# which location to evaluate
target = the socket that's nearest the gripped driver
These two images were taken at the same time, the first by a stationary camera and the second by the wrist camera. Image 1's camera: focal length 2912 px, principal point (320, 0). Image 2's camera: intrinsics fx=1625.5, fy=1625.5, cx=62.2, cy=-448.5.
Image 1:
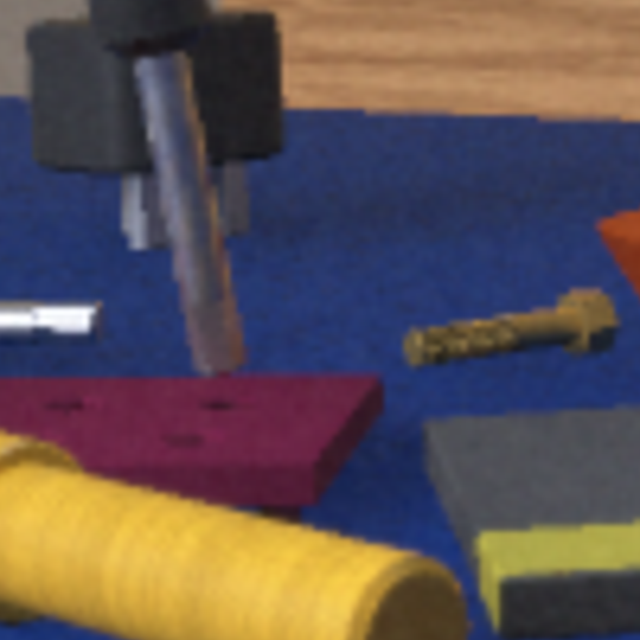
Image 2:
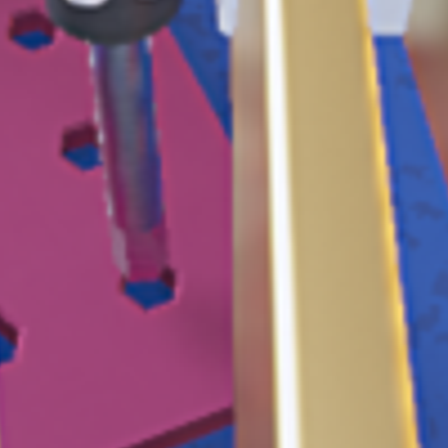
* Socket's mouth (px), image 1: (228, 402)
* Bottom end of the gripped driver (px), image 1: (222, 369)
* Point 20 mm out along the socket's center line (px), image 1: (220, 256)
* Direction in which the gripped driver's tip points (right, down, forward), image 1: [0.19, 0.98, 0.10]
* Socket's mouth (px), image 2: (150, 280)
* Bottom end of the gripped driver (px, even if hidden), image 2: (141, 261)
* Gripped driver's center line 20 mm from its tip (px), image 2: (130, 154)
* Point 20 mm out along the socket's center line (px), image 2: (159, 189)
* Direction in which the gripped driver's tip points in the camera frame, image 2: [0.09, 0.87, 0.49]
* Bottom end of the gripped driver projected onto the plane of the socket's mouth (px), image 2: (140, 282)
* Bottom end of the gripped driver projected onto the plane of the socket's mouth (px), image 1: (224, 404)

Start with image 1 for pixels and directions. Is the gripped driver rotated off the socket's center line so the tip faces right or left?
Right

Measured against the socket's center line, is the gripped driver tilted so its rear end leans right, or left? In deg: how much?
8° left

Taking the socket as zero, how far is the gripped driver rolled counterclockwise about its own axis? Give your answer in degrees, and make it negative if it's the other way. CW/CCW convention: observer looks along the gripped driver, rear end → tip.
-20

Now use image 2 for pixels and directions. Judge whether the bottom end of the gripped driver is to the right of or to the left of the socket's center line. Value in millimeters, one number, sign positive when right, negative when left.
-1.3

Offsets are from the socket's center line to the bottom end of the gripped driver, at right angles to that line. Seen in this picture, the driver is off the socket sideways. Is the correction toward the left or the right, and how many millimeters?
Toward the right, 1.3 mm
